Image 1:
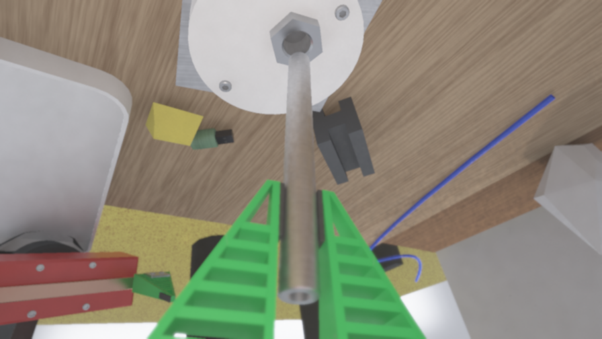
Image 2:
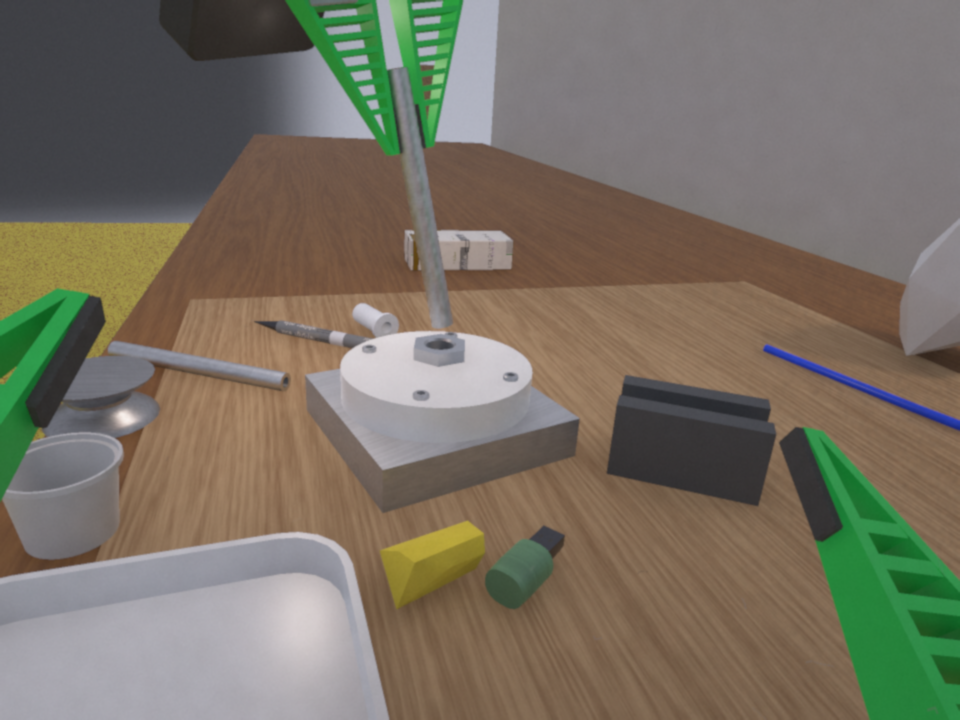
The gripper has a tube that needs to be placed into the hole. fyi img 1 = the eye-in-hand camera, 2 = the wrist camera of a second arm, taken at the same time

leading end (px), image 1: (299, 62)
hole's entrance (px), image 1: (297, 45)
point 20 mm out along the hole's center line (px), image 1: (304, 74)
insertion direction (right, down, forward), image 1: [-0.14, -0.82, 0.56]
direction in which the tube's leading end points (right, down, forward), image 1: [0.00, -0.74, 0.68]
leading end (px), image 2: (442, 324)
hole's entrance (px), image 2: (439, 343)
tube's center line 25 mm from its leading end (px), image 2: (432, 268)
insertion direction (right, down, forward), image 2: [-0.06, 0.93, 0.37]
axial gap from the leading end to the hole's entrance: 0.010 m
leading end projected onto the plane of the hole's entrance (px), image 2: (441, 345)
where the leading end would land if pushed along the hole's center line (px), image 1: (296, 49)
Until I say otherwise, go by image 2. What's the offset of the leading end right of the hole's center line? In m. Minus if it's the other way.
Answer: 0.001
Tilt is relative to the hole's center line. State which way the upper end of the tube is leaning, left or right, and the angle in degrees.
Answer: Left, 11.7 degrees
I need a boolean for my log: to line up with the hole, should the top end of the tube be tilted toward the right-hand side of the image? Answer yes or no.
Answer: yes
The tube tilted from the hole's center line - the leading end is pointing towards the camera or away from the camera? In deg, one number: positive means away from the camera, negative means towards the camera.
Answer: 0.9
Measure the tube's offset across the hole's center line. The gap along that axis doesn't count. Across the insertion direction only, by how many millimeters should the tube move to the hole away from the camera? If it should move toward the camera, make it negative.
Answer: +2 mm
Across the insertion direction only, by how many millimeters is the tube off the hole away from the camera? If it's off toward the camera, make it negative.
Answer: -2 mm
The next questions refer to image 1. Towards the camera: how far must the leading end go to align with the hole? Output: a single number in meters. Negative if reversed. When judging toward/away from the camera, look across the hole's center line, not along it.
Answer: 0.002
